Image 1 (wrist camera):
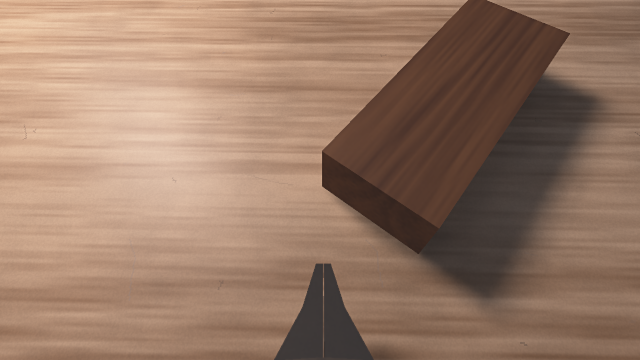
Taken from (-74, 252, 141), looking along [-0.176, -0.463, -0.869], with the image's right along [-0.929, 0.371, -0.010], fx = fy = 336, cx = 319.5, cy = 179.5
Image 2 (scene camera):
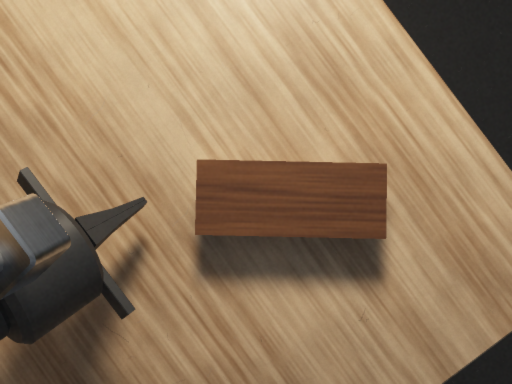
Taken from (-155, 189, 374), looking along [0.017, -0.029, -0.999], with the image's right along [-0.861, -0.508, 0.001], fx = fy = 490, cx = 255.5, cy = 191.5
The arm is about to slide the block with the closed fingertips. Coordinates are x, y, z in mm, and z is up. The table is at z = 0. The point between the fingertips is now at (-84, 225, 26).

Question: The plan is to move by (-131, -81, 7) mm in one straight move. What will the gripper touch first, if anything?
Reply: The block
